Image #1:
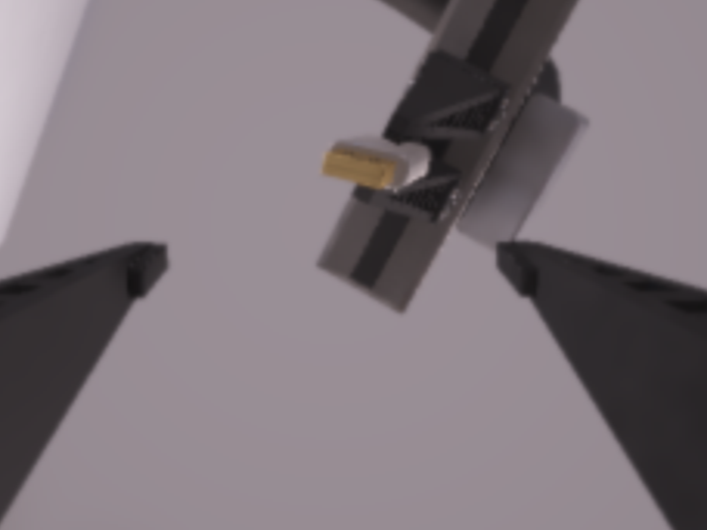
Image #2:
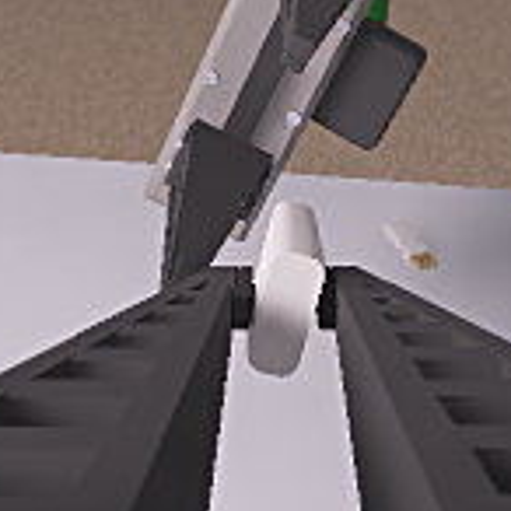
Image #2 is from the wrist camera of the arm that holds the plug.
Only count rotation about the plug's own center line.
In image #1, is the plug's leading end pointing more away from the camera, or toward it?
toward
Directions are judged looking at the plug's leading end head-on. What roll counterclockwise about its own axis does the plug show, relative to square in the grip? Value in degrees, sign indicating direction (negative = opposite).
15
